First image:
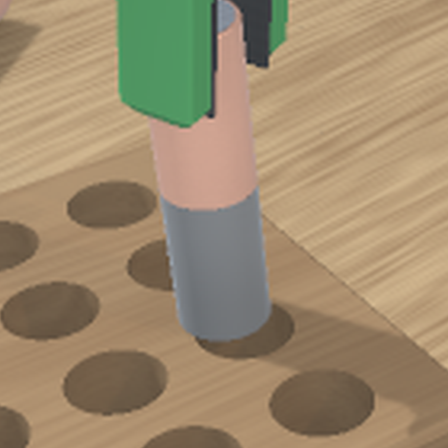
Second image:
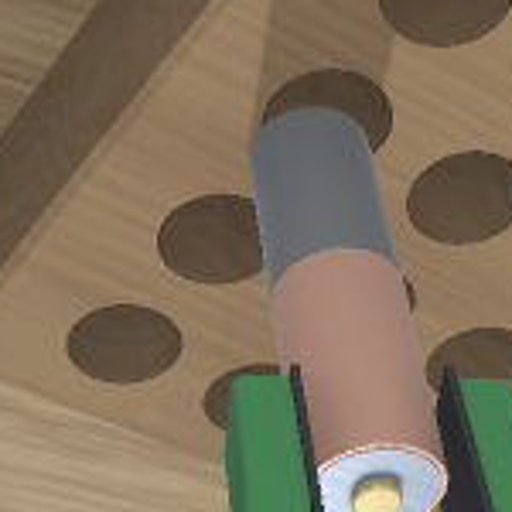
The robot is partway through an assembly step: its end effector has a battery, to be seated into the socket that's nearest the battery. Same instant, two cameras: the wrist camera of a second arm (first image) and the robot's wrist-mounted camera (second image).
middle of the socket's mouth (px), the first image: (244, 328)
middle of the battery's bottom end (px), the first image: (224, 314)
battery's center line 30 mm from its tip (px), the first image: (203, 146)
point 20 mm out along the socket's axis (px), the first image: (233, 218)
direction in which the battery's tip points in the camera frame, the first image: [0.00, 0.74, 0.67]
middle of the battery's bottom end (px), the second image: (308, 152)
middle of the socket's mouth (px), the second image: (327, 122)
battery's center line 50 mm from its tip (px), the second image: (375, 492)
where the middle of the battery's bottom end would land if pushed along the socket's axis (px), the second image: (308, 151)
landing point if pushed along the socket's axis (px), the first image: (224, 315)
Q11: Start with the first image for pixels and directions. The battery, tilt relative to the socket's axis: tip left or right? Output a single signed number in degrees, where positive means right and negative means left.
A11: 1
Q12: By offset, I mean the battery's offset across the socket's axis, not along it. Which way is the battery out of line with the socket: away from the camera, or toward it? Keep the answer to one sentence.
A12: It is out of line away from the camera.
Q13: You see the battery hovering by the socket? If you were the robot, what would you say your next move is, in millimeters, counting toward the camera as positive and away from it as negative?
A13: +3.9 mm
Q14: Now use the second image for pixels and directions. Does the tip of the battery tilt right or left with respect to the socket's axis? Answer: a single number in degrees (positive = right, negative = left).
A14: -1
